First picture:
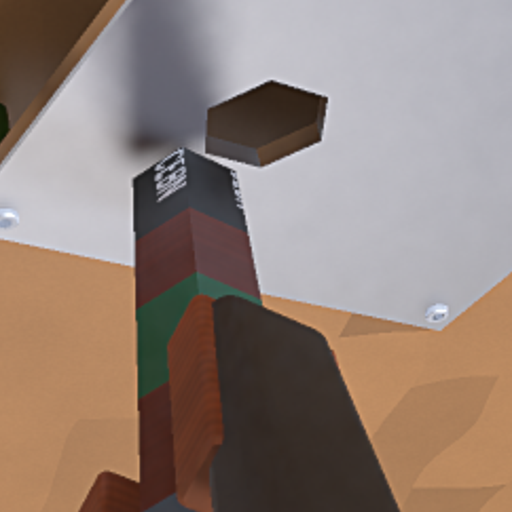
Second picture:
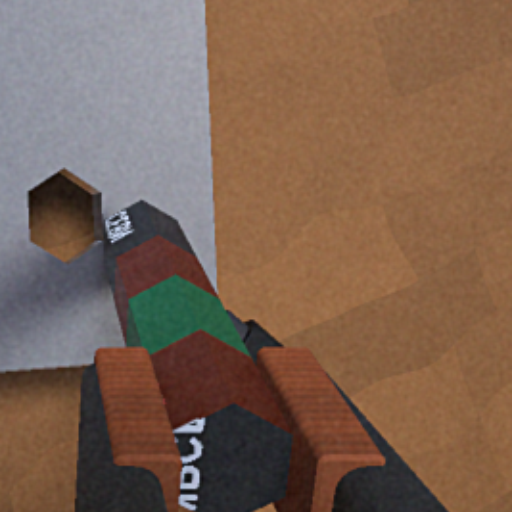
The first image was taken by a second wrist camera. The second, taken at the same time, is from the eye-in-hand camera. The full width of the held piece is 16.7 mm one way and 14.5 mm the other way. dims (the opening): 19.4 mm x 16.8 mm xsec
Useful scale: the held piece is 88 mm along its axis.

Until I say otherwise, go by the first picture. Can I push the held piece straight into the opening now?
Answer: No. Tilt the held piece's rear end 34° away from the viewer, pivoting on its tip. Roll it 2° clockwise, as seen from its rear end. Shift the held piece 13.1 mm to the right and 7.4 mm toward the viewer. Then slide it straight in.
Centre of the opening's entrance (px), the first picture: (265, 125)
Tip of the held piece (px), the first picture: (186, 202)
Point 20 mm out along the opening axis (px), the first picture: (293, 242)
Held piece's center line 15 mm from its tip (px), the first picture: (190, 242)
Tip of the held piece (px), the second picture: (139, 239)
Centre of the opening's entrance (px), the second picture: (66, 216)
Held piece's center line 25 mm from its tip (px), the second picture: (156, 282)
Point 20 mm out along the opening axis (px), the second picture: (118, 204)
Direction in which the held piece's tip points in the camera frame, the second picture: [0.00, -0.38, 0.92]
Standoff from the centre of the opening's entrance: 4.8 mm
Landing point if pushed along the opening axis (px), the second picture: (127, 241)
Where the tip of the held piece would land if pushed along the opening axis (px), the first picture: (181, 175)

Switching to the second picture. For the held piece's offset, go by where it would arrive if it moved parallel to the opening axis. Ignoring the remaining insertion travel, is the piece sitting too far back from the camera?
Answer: Yes.
